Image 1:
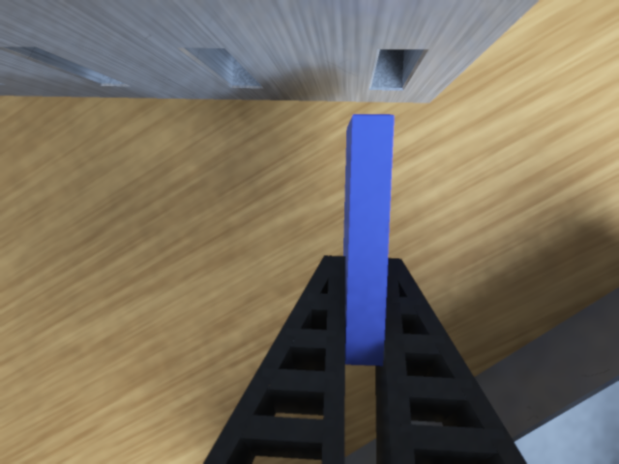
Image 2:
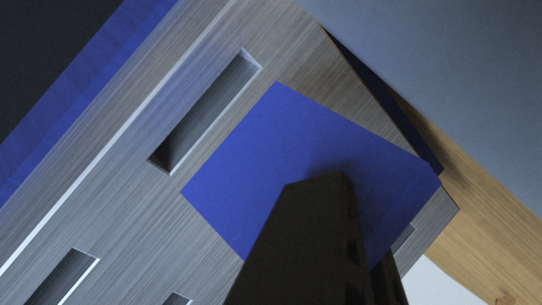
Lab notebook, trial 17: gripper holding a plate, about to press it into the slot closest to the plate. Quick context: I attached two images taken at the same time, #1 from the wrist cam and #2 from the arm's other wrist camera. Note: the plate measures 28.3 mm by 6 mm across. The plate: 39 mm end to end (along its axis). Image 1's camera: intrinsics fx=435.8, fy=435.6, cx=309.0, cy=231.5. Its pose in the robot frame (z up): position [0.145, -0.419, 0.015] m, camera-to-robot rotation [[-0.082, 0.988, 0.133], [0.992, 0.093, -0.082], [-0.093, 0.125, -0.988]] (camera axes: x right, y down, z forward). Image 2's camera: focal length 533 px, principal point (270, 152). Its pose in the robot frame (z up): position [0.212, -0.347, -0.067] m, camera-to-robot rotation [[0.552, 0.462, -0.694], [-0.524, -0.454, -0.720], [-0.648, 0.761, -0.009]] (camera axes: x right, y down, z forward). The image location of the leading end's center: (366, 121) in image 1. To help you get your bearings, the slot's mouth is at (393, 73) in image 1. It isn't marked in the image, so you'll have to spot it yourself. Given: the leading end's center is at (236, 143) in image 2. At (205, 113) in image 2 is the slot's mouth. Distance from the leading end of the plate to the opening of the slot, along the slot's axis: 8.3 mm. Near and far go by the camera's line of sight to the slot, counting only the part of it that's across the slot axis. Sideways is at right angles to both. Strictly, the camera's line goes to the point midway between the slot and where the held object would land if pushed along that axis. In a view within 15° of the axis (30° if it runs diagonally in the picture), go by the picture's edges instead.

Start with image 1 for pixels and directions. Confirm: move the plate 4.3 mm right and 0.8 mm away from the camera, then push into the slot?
Not yet. Swing the plate's back end 3° toward the camera, pivoting on its leading end. Twist it 2° counterclockwise, as seen from its back end. Then make that move, and guide it straight in.

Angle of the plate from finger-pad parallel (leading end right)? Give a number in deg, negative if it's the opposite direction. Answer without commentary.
-1

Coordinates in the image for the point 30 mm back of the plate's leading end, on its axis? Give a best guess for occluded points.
(360, 285)

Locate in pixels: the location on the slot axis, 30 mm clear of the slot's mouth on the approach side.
(383, 243)

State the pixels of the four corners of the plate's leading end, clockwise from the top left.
(352, 113), (394, 114), (375, 127), (346, 126)

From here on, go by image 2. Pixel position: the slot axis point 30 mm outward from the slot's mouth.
(287, 185)

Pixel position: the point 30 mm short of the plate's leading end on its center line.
(333, 218)

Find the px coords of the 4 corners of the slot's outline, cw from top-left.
(242, 49), (260, 68), (170, 174), (148, 159)

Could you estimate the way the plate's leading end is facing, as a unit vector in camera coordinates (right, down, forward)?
[-0.55, -0.40, 0.74]

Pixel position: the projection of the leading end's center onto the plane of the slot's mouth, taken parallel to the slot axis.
(217, 126)

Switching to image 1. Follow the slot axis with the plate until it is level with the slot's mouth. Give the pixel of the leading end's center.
(368, 72)
